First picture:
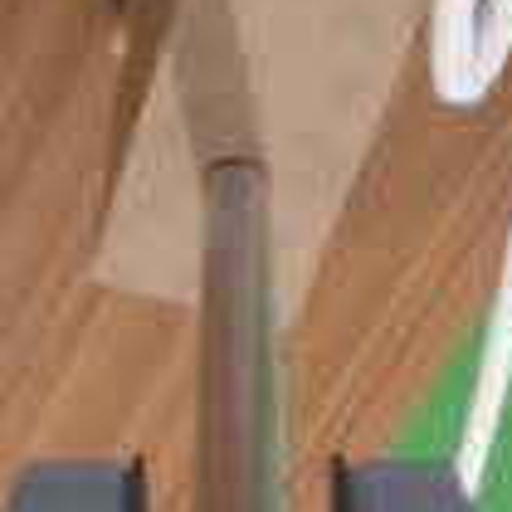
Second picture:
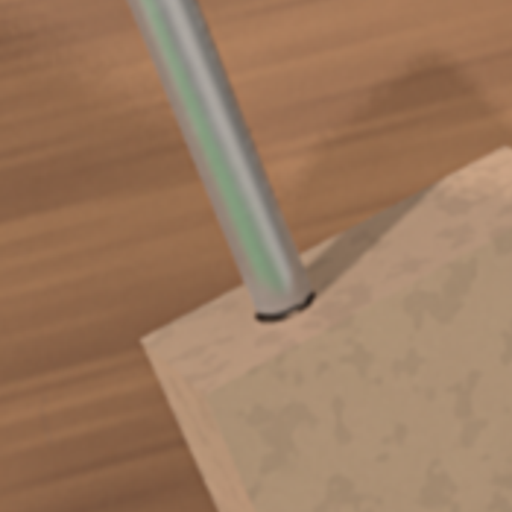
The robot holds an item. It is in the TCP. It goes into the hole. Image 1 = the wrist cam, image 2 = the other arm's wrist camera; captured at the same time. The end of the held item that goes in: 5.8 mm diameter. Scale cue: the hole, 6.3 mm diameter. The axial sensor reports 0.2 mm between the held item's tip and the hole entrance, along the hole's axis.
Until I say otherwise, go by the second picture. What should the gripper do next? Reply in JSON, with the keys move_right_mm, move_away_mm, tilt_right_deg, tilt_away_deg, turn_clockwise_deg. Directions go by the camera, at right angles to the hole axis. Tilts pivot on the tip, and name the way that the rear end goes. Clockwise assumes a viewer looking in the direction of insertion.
{"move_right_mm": -0.1, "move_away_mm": 0.0, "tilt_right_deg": 0, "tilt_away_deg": 0, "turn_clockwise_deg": 0}

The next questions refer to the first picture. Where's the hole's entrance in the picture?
(236, 189)

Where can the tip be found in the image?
(237, 189)

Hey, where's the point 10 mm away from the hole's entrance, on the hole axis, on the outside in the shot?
(236, 252)

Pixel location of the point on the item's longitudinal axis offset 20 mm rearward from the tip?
(237, 324)

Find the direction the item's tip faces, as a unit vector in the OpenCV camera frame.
[0.00, -0.62, 0.78]

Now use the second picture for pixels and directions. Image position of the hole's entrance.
(285, 306)

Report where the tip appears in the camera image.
(286, 304)

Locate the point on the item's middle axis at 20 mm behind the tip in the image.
(209, 115)

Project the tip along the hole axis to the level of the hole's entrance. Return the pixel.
(286, 305)

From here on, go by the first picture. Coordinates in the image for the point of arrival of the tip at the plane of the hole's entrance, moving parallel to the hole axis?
(237, 188)

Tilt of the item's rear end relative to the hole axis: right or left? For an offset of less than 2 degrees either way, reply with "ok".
ok
